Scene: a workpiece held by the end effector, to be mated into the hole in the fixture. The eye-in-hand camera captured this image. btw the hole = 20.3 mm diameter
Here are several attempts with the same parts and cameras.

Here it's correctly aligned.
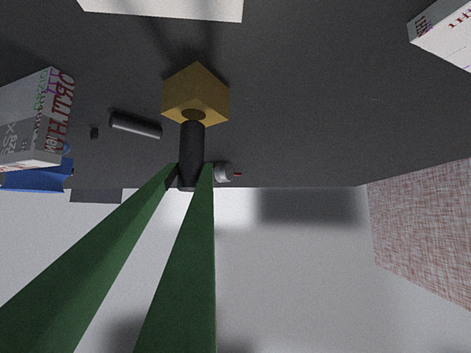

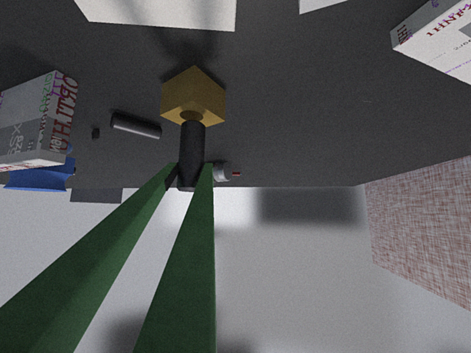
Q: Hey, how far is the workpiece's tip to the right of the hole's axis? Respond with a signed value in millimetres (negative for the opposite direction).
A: 2.1
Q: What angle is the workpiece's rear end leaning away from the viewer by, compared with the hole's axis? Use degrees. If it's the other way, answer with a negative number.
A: 0
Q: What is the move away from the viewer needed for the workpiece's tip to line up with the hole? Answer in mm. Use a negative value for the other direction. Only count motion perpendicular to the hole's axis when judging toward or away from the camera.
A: 7.7
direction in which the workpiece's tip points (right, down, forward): [0.02, -0.98, 0.18]

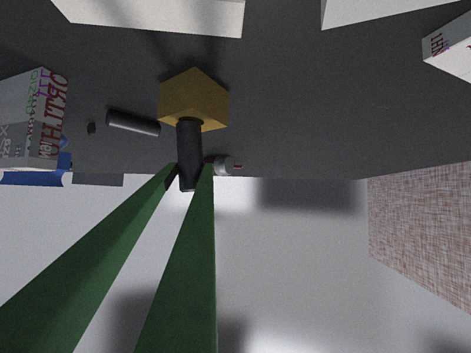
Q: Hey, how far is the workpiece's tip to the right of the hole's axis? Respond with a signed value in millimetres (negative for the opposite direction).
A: -2.3
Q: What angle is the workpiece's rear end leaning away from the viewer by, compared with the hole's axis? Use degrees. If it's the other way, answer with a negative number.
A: 0
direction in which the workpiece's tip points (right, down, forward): [-0.07, -1.00, 0.06]

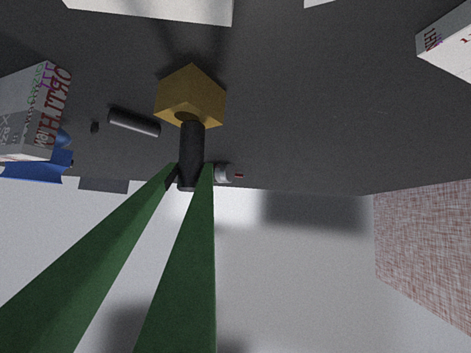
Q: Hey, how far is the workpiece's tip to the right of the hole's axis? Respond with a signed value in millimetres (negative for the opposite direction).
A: 5.6
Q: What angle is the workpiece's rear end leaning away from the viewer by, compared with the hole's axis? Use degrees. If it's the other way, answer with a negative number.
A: -2
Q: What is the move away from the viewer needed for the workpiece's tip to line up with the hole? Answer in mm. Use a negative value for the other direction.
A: -2.1
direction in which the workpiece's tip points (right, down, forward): [0.01, -0.98, 0.17]

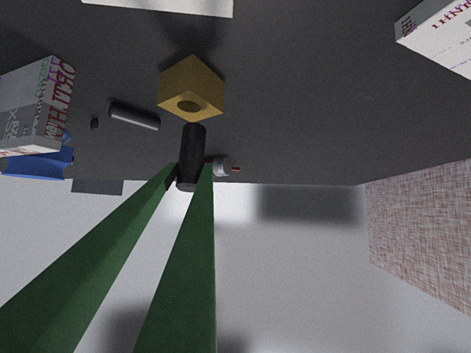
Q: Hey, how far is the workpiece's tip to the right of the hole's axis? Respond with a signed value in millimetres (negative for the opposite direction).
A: 6.2
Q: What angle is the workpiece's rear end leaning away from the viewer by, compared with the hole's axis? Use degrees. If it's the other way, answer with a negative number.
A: -12
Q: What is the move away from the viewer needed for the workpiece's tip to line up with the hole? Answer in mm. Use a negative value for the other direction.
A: -1.1
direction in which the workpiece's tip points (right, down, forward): [0.01, -0.94, 0.35]

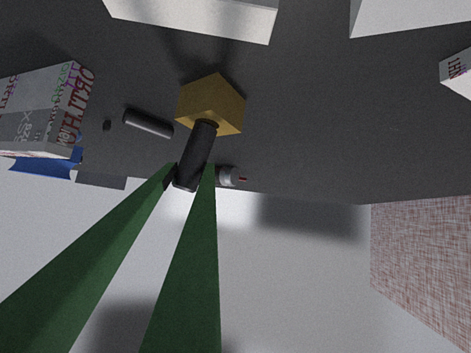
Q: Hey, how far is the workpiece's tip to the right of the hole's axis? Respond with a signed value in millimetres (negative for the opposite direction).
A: 0.0
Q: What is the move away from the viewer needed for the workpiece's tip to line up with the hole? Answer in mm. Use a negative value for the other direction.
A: -0.1
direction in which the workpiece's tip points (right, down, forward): [0.31, -0.94, 0.17]

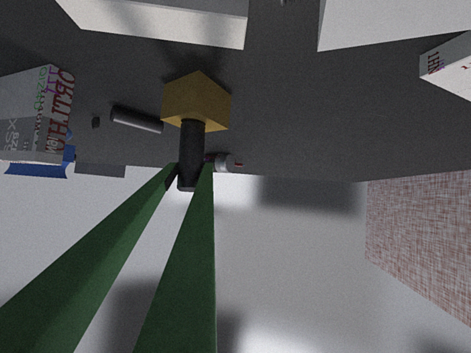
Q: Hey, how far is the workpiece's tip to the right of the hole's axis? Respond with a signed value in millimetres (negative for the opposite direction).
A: 0.0
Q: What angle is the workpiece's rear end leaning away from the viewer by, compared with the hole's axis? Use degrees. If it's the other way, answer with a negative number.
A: -7
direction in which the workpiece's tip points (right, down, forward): [0.01, -0.98, 0.17]

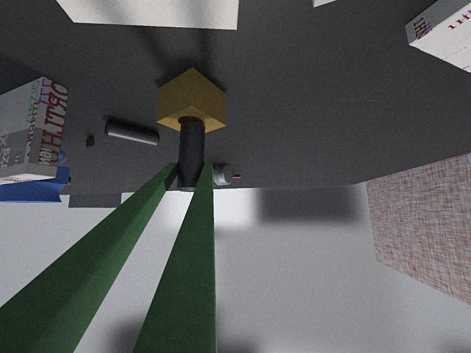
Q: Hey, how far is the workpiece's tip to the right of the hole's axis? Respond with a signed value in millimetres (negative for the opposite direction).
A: 2.2
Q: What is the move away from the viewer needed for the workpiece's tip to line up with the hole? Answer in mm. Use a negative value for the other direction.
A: -1.2
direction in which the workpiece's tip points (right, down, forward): [0.01, -0.98, 0.17]
